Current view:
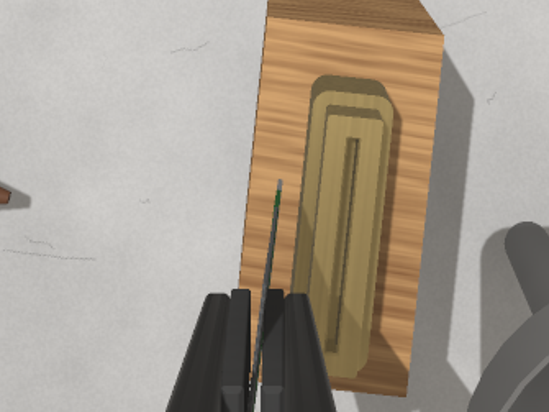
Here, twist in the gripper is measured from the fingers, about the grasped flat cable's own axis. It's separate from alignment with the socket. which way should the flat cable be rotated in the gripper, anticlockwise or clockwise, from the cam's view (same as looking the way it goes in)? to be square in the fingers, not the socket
anticlockwise
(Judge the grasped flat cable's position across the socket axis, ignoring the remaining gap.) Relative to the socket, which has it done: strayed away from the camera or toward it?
away
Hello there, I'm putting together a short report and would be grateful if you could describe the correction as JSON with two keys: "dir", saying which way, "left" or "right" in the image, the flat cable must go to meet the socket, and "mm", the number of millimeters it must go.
{"dir": "right", "mm": 10.9}
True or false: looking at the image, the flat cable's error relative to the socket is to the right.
False
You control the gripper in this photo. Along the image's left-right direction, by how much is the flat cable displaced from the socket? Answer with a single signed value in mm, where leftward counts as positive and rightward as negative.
+10.9 mm
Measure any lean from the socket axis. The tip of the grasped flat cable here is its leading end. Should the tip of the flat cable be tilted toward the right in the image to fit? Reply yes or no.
no
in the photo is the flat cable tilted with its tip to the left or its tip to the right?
right
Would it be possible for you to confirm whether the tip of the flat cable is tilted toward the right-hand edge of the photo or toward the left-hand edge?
It is tilted toward the right-hand edge.
